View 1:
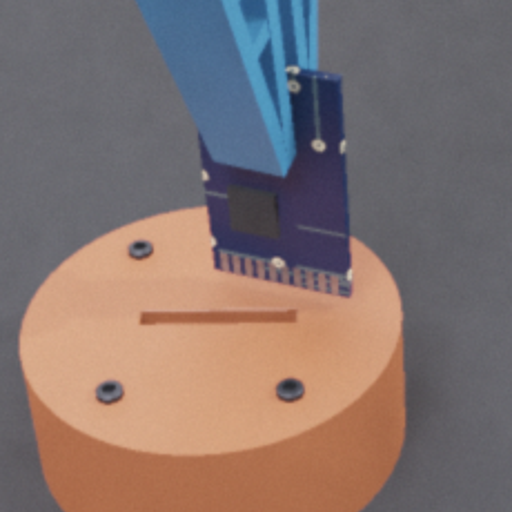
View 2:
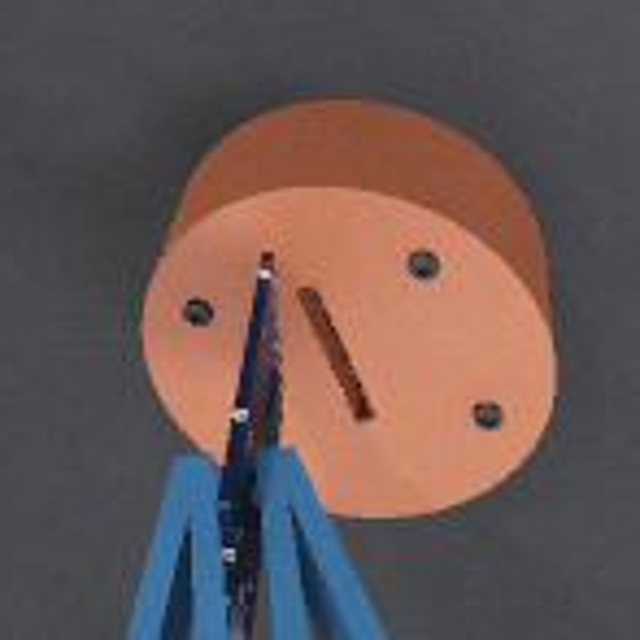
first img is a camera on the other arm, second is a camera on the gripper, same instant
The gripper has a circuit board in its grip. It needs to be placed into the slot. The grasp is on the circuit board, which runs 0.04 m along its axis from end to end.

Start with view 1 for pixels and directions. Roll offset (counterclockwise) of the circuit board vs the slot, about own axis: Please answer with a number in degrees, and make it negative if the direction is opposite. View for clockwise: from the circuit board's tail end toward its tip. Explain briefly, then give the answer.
Across its tip, its midline runs from (216, 267) to (351, 296)
Matched to the slot, that would run from (210, 282) to (355, 280)
So it's rolled about 19° clockwise
Final answer: -19
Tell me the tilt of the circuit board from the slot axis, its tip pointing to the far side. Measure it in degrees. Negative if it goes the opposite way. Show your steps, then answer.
If it were straight, the circuit board would be seen about 52° from end-on
It's seen about 49° from end-on
Its tail end leans 52 - 49 = 3° to the near side, so its tip points to the far side
Final answer: 3
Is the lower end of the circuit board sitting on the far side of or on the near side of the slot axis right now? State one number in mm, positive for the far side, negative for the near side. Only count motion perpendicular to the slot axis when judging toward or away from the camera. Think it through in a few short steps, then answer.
View 1: tip at (282, 281), slot at (218, 316)
View 2: tip at (273, 320), slot at (336, 356)
Let g be the gap along the axis, d the offset away from view 1's camera, and s the offset to the right in view 1
s ≈ 10.3 mm
In view 1 it looks 4.1 mm out along the axis: 0.77 g + 0.63 d - 0.02 s = 4.1
In view 2 it looks -9.0 mm across the axis (right is positive): -0.82 d - 0.58 s = -9.0
Solving: g = 2.6 mm, d = 3.7 mm
Final answer: 3.7
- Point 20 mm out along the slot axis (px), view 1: (206, 209)
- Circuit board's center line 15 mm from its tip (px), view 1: (276, 205)
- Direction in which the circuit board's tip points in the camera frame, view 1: [0.06, 0.82, 0.57]
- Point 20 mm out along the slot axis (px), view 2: (319, 474)
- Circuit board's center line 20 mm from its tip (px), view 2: (255, 435)
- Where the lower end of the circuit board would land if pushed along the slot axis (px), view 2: (276, 308)
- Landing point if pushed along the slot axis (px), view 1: (283, 293)
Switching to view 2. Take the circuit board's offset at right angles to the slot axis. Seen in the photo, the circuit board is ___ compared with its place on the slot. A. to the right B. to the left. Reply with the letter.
B
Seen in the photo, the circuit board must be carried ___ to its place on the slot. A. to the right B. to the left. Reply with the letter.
A
